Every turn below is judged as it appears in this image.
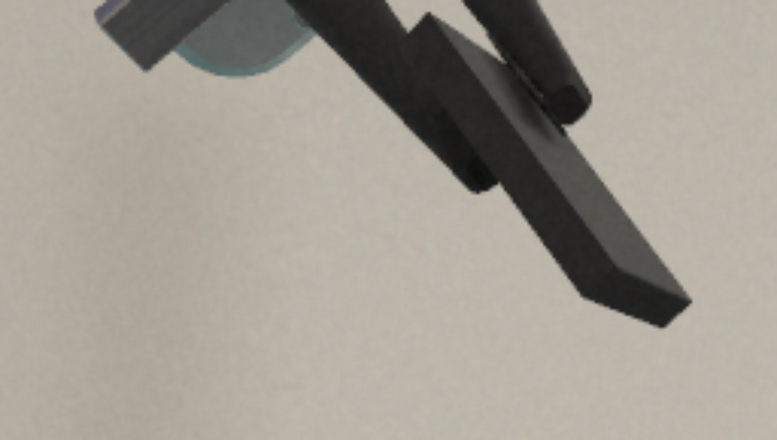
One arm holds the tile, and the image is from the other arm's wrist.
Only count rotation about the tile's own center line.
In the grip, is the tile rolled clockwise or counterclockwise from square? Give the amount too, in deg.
13.2° counterclockwise
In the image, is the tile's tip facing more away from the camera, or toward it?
Toward
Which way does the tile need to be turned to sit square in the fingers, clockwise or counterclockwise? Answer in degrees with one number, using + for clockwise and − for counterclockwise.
13.2
